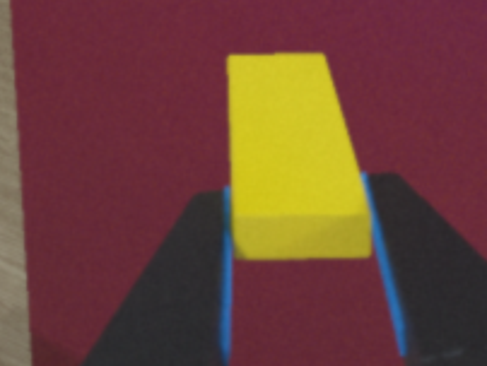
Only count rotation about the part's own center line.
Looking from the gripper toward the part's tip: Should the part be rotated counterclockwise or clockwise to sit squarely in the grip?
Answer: counterclockwise

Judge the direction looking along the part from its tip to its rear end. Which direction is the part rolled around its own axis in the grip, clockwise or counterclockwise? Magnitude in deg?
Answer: 6° counterclockwise

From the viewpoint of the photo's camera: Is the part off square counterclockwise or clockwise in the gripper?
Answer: clockwise
